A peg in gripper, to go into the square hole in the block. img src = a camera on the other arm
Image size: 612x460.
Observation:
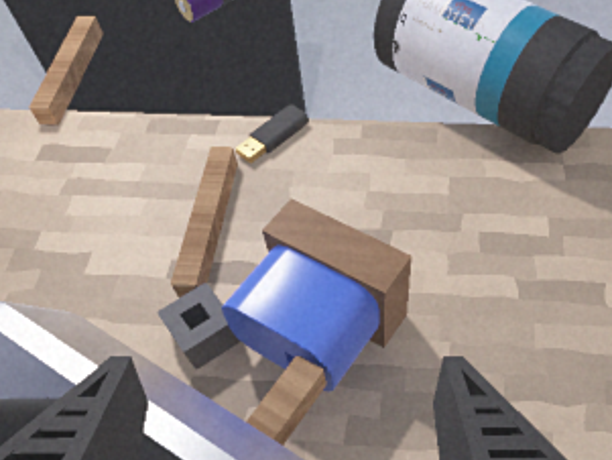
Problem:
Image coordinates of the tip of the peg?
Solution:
x=313, y=368
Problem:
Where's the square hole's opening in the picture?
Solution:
x=299, y=365
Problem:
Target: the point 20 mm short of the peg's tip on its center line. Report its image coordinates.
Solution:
x=282, y=410
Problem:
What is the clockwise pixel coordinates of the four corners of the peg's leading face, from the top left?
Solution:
x=300, y=355, x=323, y=368, x=325, y=381, x=303, y=368
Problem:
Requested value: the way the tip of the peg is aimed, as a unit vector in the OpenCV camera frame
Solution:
[0.54, -0.74, 0.39]
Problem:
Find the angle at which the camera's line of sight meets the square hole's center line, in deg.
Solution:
73.0
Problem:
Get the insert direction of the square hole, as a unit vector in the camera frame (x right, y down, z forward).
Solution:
[0.54, -0.74, 0.39]
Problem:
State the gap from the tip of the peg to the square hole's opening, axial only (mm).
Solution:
1
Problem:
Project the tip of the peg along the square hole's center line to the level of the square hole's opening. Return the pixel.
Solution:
x=315, y=365
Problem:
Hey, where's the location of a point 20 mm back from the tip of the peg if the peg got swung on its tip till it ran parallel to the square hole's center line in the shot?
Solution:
x=282, y=410
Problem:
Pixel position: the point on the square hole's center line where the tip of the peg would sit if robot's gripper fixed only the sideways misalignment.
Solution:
x=297, y=368
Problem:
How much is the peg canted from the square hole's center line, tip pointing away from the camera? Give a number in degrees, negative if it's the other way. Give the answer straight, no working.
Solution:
0.0
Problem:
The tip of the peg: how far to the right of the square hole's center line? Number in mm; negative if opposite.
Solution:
+5
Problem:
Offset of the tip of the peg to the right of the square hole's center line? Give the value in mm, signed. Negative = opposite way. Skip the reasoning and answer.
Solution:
+5
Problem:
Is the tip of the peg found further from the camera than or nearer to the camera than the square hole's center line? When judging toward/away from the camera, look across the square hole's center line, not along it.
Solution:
nearer
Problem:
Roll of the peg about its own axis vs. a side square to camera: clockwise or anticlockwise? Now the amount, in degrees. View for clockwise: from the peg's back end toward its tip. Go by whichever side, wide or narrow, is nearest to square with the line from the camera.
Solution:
Unclear from this view: somewhere between 7.0° anticlockwise and 37.0° anticlockwise. A closer look or another angle would help.
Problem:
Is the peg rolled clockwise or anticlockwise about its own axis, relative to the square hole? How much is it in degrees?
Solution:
Unclear from this view: probably between 15.0° clockwise and 15.0° anticlockwise. A closer look or another angle would help.
